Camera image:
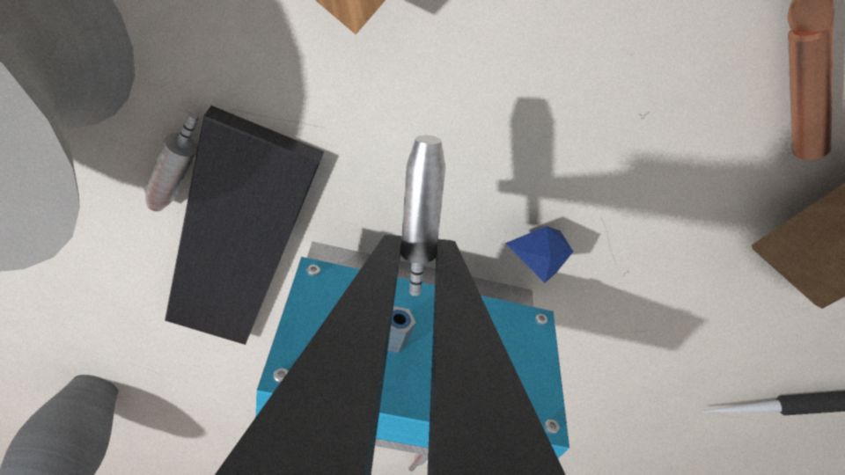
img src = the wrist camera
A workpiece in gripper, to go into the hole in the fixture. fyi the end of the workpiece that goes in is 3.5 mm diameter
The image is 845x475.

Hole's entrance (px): [399, 319]
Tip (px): [415, 293]
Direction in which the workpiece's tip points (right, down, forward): [-0.08, 0.87, 0.49]
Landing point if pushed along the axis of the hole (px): [406, 315]

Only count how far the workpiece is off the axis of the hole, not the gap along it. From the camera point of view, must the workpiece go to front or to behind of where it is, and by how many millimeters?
To front, 2.3 mm

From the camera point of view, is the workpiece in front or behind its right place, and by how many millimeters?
Behind, 2.3 mm

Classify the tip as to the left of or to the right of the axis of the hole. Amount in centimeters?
0.17 cm right

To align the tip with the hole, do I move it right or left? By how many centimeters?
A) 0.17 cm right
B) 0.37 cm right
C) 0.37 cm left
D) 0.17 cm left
D

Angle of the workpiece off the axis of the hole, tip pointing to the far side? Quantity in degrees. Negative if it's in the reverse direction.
-14

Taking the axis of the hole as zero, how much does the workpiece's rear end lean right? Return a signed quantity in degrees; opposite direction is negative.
-12

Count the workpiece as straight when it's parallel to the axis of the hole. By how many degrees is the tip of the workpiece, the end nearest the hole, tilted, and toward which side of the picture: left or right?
12° to the right
